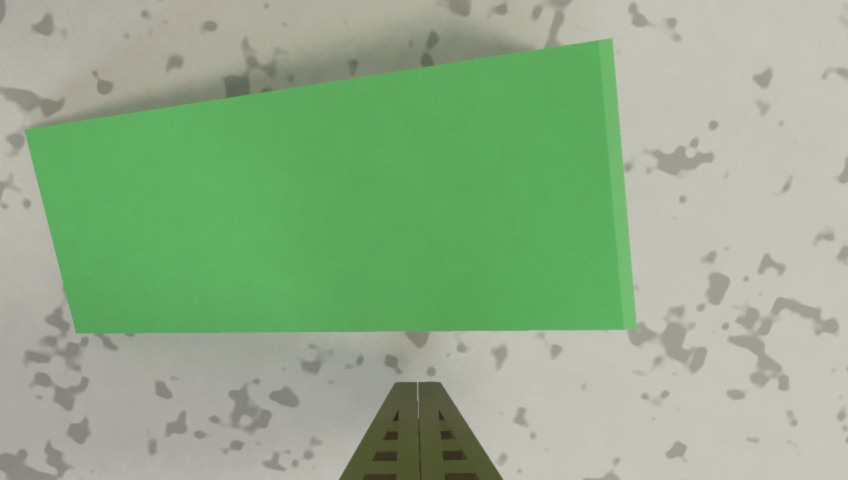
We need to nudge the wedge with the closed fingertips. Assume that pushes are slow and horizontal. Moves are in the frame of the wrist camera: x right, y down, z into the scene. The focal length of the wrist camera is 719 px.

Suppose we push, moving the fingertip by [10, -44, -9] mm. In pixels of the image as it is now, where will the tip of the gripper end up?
[472, 201]

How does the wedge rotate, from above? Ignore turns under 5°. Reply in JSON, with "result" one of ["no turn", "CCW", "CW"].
{"result": "CCW"}

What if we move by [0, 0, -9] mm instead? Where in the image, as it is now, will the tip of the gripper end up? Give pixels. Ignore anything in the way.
[417, 433]

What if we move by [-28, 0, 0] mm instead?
[280, 420]
